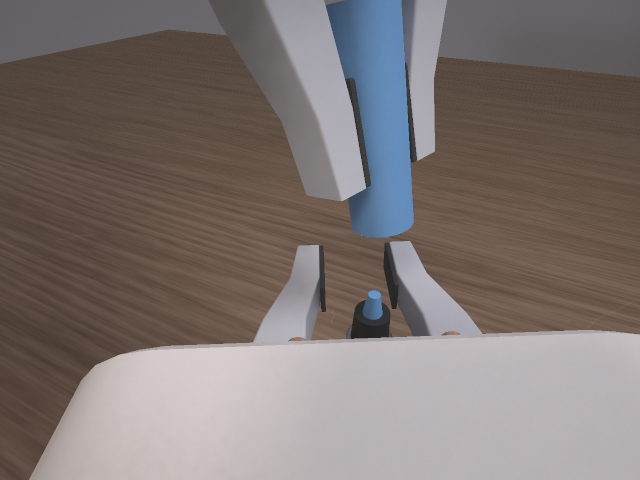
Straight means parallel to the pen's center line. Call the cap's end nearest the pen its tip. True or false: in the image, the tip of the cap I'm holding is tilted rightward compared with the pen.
True

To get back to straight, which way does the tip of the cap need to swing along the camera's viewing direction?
Away from the camera

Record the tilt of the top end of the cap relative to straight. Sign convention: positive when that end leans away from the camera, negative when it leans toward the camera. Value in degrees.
7°

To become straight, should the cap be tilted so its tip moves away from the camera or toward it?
It should be tilted so its tip moves away from the camera.
